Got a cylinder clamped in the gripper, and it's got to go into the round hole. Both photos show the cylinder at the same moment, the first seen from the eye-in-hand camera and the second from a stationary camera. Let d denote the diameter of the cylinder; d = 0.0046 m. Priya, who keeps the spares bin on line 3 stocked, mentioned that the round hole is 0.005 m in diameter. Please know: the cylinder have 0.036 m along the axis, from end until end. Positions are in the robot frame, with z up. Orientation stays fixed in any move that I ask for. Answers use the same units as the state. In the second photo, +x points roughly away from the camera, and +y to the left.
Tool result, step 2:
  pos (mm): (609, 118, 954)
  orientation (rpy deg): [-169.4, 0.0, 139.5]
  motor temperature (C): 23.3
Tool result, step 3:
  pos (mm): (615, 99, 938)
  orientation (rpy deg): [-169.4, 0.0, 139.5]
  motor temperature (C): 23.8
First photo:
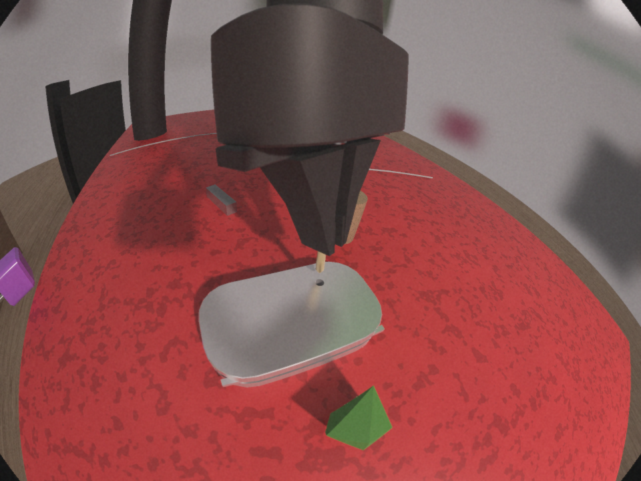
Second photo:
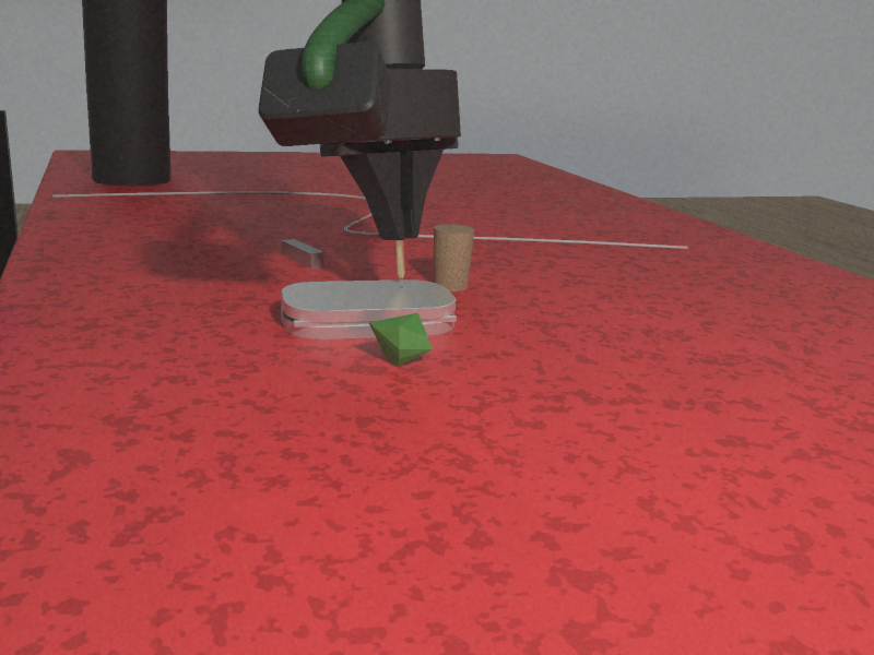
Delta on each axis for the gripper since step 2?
(6, -19, -16)
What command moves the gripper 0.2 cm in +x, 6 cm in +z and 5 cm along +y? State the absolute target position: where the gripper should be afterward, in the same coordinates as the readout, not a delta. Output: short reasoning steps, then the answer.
Now at (615, 99, 938)
Move by (2, 50, 60)
x: 615 + 2 = 617
y: 99 + 50 = 149
z: 938 + 60 = 998
Answer: (617, 149, 998)
